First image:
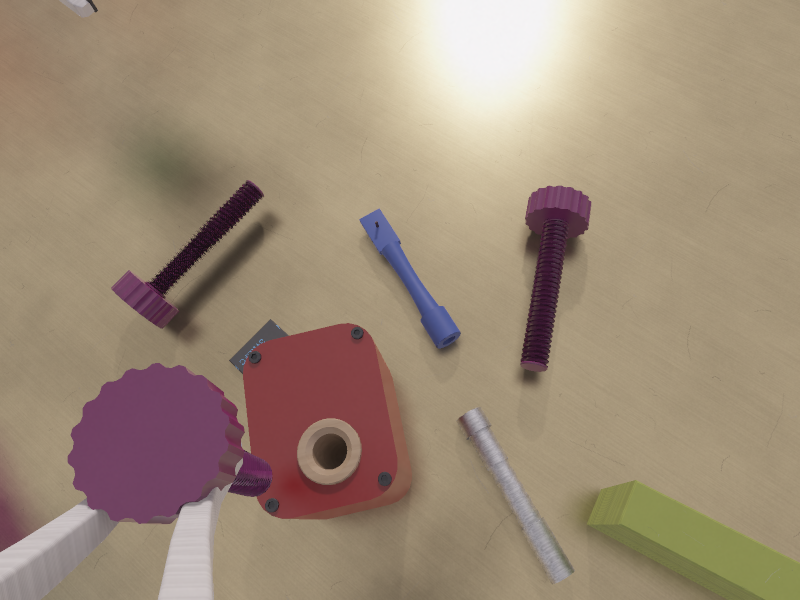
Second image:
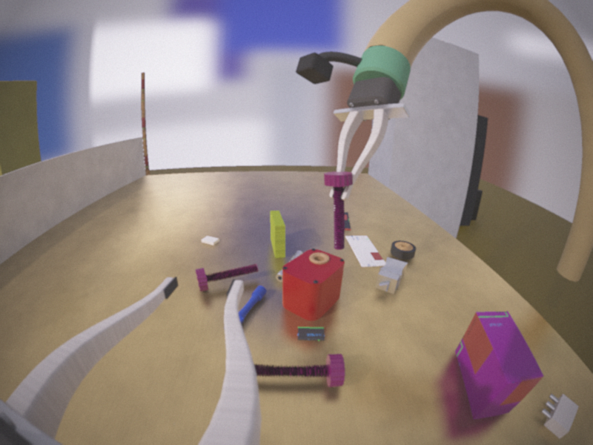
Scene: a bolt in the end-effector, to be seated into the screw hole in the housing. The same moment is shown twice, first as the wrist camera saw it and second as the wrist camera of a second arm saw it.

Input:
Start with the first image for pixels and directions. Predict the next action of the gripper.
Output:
Tilt the bolt's rear end 2.6 deg toward the bottom of the picture and 6.2 deg further from the camera, pivoting on its tip. Move the bolt 15.3 mm toward the top of the picture and 15.2 mm nearer to the camera. Then slide it straight in.
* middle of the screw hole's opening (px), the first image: (328, 450)
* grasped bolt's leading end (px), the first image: (254, 477)
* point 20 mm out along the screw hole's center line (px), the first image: (313, 443)
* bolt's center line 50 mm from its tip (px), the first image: (203, 458)
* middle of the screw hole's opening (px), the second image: (319, 257)
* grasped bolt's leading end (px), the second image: (339, 247)
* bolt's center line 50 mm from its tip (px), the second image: (338, 202)
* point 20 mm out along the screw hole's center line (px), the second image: (320, 241)
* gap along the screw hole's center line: 16.8 mm
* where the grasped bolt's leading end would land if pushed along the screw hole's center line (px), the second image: (337, 261)
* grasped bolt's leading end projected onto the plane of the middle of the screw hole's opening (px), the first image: (271, 481)
